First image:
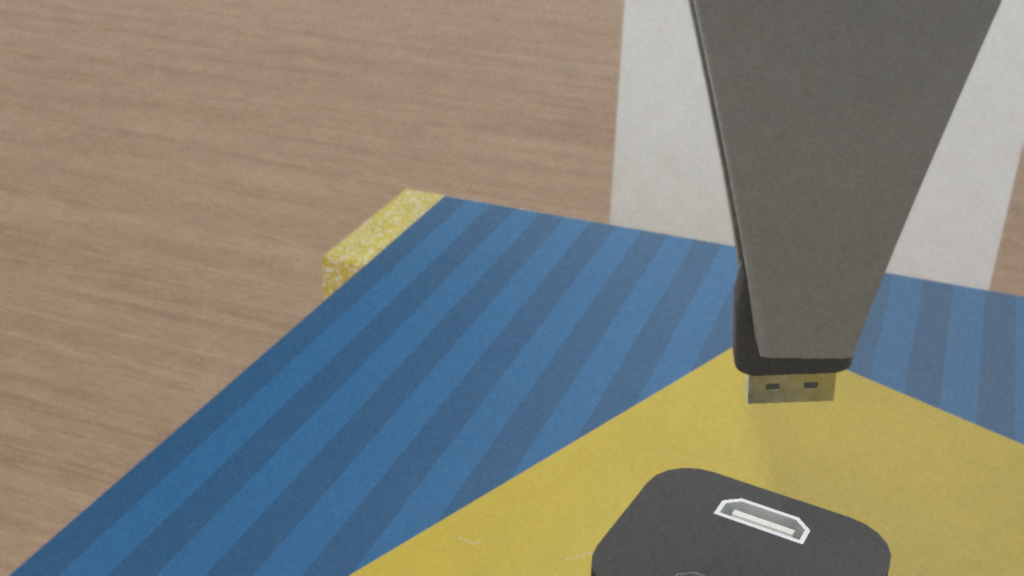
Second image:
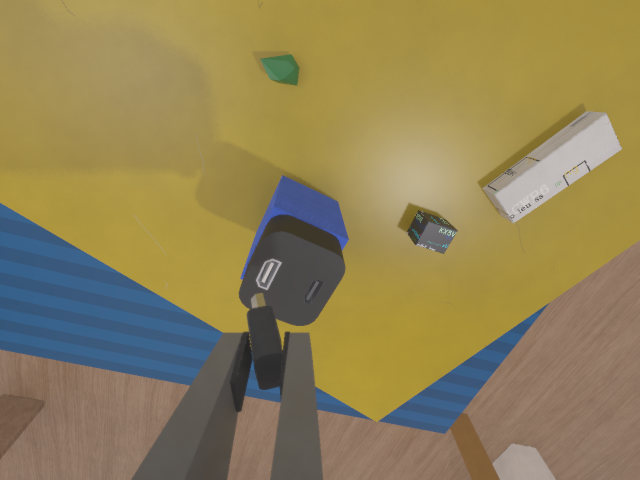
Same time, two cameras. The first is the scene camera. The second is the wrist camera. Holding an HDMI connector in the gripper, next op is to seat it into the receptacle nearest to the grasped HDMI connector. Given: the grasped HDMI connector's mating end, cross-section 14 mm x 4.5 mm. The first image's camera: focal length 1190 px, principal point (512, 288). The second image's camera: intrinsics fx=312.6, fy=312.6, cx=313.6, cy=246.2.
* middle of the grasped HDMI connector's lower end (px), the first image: (788, 393)
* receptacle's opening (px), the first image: (763, 518)
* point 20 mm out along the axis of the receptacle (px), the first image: (778, 423)
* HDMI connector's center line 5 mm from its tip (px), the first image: (790, 372)
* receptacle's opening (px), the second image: (267, 273)
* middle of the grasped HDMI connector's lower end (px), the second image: (258, 307)
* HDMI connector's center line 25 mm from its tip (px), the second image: (268, 363)
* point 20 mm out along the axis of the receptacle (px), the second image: (261, 300)
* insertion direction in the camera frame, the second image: [-0.02, -0.45, 0.89]
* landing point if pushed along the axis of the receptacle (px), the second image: (266, 271)
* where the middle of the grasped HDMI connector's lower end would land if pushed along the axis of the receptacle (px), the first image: (769, 516)

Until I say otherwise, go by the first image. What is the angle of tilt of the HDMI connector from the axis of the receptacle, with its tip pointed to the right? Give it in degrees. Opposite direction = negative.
3

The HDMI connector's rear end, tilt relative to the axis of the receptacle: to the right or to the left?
left

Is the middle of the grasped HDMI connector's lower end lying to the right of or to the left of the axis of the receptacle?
right

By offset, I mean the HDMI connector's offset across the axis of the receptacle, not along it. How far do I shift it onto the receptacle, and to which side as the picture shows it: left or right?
1.0 mm to the left

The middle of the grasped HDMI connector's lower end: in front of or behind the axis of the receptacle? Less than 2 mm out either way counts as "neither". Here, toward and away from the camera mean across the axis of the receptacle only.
neither

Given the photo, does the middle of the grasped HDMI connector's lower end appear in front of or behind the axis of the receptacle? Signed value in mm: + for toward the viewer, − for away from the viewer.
-0.8

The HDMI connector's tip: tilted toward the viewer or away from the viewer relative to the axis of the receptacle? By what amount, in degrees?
away, 16°

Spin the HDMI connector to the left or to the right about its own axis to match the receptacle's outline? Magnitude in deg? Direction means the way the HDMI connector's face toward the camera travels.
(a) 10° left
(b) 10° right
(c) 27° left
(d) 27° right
c

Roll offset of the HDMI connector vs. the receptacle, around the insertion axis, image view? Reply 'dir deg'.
ccw 27
